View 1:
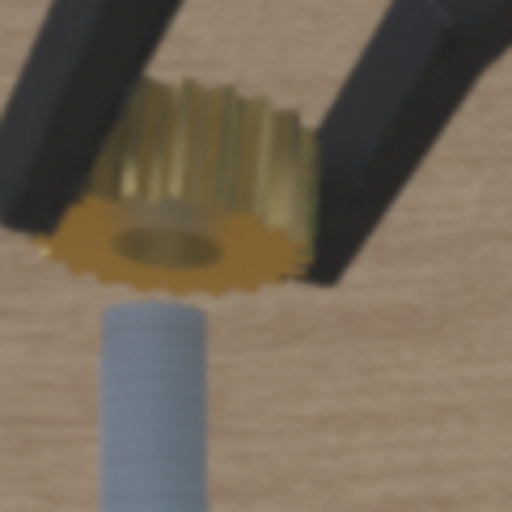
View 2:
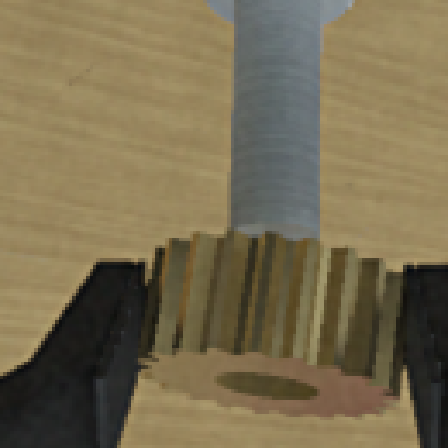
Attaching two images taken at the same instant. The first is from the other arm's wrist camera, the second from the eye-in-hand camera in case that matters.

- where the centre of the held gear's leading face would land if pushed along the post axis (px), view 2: (283, 225)
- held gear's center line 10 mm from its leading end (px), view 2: (268, 372)
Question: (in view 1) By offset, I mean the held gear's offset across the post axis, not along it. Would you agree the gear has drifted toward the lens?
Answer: Yes
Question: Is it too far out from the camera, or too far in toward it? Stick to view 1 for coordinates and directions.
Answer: Too far in toward the camera, 4 mm.
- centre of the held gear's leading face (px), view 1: (167, 248)
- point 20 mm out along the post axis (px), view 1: (153, 116)
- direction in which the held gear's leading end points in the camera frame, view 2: [0.13, -0.94, 0.33]
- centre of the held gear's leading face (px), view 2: (282, 276)
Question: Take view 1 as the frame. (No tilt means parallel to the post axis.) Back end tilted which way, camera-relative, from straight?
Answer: Away from the camera.
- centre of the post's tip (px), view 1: (153, 315)
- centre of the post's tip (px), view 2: (274, 237)
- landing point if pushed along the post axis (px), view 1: (167, 304)
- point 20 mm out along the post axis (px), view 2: (271, 426)
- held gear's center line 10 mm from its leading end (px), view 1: (178, 150)
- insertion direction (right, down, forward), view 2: [0.01, -0.95, 0.33]
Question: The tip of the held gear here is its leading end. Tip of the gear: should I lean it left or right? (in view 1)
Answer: Right.
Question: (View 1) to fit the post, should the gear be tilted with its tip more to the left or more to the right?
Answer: right
